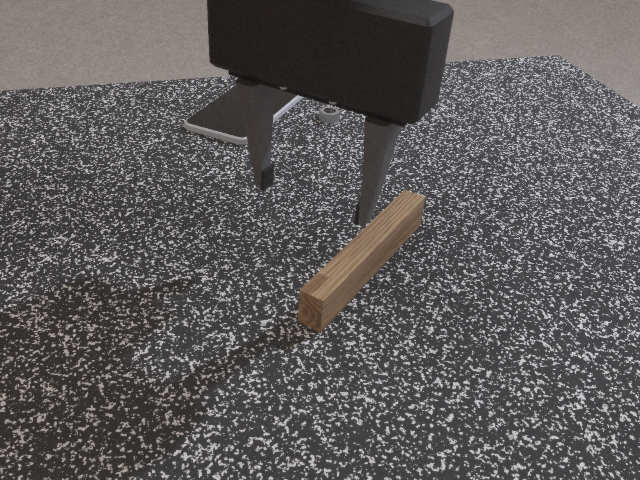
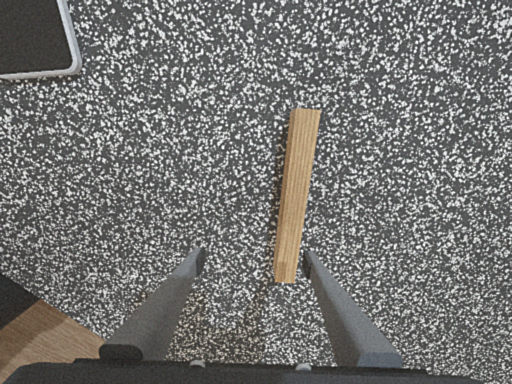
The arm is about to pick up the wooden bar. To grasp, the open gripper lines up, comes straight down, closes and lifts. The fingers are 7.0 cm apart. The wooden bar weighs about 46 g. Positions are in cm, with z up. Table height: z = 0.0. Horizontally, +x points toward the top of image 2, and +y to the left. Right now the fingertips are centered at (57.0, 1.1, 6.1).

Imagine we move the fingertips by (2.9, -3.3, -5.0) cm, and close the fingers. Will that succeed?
Yes

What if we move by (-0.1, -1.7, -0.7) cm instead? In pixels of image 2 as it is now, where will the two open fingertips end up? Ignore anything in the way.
(230, 250) and (322, 253)

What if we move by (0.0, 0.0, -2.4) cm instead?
(212, 238) and (296, 240)

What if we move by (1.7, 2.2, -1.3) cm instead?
(179, 224) and (271, 227)

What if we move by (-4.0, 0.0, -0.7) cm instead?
(210, 293) and (297, 296)
